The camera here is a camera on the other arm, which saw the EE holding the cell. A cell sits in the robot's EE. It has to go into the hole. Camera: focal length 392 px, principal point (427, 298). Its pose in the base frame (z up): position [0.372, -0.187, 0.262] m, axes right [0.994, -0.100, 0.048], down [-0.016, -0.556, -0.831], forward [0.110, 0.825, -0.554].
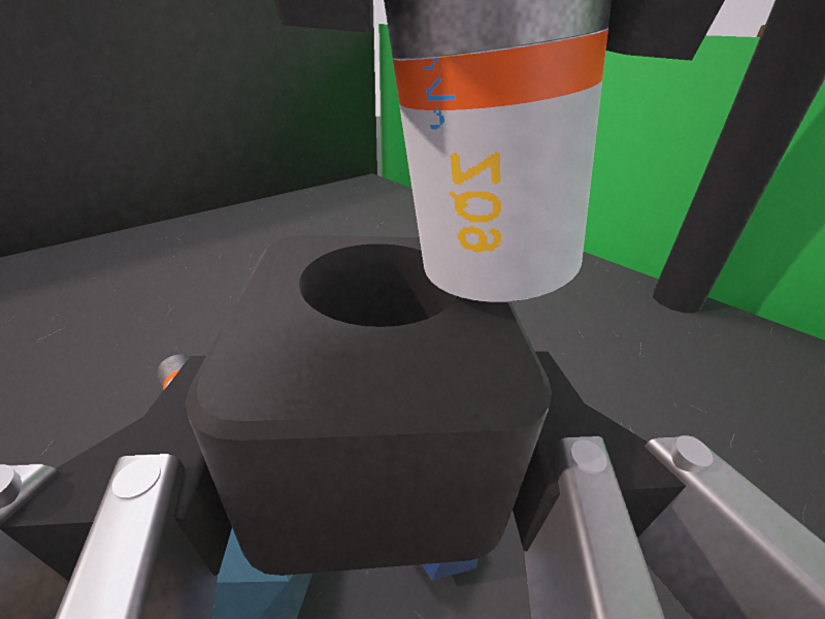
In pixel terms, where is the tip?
(500, 258)
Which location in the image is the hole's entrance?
(381, 278)
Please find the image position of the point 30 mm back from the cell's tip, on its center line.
(495, 52)
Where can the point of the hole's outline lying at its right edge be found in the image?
(459, 286)
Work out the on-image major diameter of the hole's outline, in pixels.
160 px
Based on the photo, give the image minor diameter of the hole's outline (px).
83 px
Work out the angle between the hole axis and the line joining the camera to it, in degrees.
59°
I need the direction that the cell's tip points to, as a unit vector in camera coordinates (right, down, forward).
[0.13, 0.81, 0.57]
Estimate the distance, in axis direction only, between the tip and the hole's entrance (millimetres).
4 mm
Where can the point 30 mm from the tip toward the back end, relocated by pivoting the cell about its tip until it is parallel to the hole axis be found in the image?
(540, 50)
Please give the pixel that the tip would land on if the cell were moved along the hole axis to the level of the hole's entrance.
(495, 280)
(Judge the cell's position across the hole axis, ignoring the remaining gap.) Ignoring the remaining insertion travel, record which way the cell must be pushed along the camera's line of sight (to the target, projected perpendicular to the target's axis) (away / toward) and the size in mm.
Toward, 3 mm
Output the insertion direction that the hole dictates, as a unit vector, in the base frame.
[-0.02, 0.00, -1.00]
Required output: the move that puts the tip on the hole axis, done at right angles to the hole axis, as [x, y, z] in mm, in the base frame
[-20.1, 0.3, 0.5]
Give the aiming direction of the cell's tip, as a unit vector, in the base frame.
[0.17, 0.00, -0.98]
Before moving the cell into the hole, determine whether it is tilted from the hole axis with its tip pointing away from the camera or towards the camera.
away
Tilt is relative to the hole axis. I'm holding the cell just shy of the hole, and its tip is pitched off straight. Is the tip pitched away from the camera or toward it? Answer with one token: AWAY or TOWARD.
AWAY
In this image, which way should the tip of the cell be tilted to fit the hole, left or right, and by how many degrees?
Left, 11 degrees
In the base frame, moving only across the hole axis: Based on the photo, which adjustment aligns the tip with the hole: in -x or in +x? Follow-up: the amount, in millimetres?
-x, 20 mm
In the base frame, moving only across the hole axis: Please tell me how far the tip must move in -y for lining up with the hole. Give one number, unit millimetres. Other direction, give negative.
0
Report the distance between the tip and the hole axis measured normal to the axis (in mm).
20 mm
